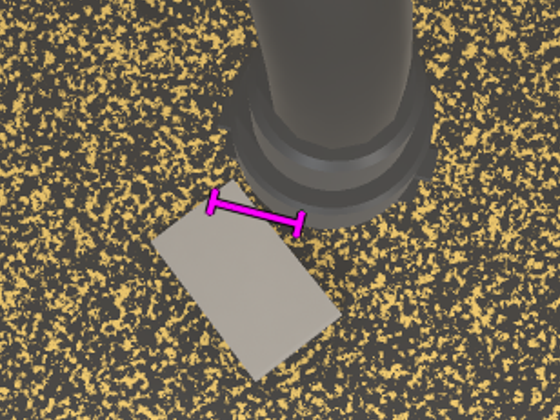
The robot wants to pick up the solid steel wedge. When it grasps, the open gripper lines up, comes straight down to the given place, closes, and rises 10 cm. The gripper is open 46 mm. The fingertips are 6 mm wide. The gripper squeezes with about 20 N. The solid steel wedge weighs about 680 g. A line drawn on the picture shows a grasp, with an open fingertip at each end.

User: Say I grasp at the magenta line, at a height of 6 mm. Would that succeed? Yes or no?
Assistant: No
